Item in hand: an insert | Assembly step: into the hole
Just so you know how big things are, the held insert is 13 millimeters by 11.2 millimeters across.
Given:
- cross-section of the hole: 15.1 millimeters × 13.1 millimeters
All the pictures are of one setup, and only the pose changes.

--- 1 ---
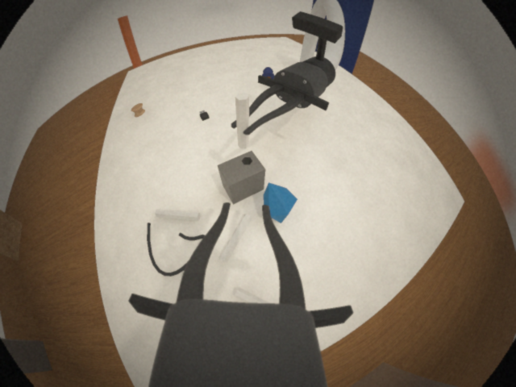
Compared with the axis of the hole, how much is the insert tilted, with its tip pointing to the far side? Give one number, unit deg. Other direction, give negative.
2

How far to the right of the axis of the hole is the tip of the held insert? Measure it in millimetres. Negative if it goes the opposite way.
-4

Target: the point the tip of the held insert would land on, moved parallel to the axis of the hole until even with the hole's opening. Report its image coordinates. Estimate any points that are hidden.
(244, 159)

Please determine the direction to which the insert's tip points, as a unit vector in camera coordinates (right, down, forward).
[-0.04, 0.44, 0.90]

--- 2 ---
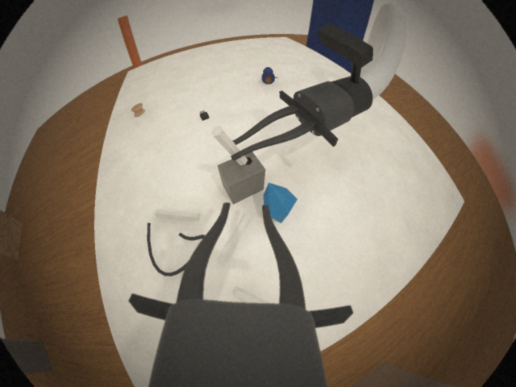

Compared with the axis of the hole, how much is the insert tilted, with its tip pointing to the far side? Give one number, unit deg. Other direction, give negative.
10

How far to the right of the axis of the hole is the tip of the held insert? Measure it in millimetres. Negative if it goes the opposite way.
-5

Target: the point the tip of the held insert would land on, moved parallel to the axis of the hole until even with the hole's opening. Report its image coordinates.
(242, 162)

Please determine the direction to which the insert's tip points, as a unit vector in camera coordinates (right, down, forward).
[0.29, 0.27, 0.92]

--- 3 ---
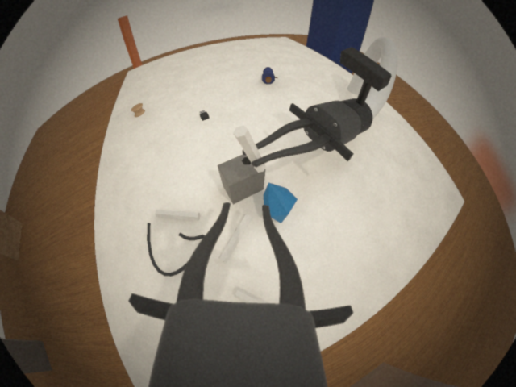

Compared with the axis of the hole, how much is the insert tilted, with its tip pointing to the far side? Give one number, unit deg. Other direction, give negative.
10

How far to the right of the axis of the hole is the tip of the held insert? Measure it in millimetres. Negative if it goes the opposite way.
16

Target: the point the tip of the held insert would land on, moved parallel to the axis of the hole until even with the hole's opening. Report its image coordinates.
(260, 176)

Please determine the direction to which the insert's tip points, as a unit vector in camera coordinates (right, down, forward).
[0.25, 0.31, 0.92]

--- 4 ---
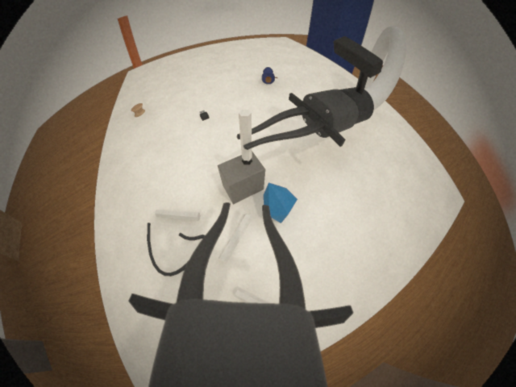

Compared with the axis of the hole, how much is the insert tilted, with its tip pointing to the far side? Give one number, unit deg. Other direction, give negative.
0

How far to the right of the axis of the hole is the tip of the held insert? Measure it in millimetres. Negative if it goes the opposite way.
0

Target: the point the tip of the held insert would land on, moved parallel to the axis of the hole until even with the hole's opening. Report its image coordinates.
(247, 160)

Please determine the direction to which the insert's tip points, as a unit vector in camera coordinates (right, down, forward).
[-0.02, 0.47, 0.88]

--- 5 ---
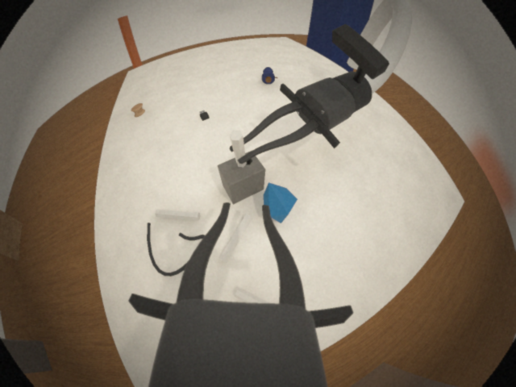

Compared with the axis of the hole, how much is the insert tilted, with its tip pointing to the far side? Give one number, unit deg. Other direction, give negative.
16

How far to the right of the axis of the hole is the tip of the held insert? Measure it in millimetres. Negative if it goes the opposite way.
-7

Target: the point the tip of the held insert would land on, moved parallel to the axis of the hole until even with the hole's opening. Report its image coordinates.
(241, 163)

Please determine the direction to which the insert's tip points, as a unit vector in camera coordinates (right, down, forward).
[-0.01, 0.22, 0.98]
